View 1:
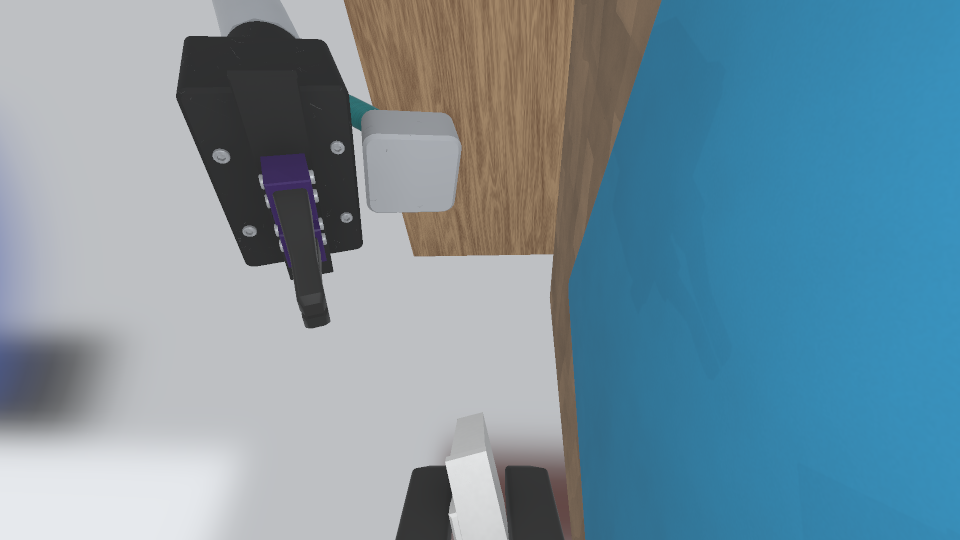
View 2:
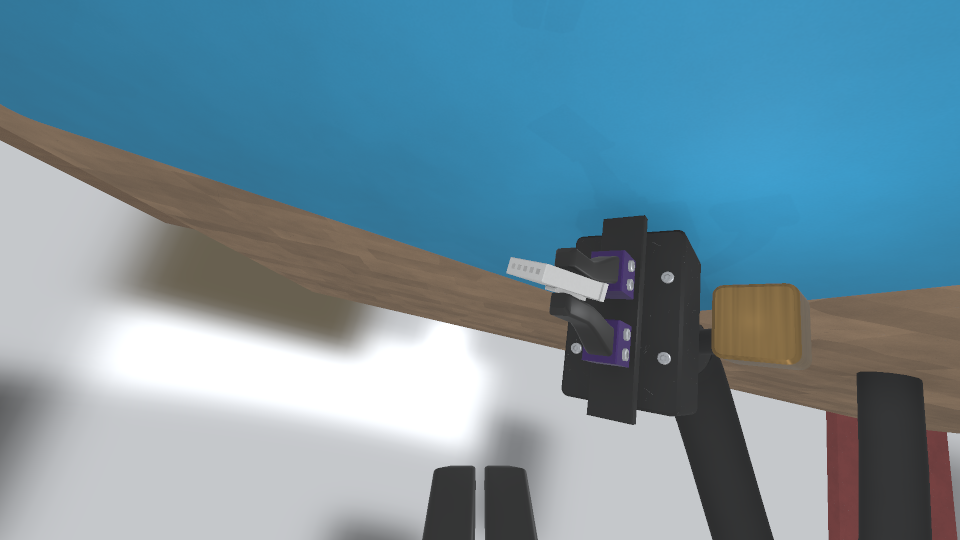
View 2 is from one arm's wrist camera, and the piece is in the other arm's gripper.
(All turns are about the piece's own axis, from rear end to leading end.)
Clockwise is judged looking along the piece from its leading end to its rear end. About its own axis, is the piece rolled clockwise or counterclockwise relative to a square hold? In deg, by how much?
Clockwise, 14.0°
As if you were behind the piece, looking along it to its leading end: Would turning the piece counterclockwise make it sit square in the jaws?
No
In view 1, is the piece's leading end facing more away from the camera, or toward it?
Away
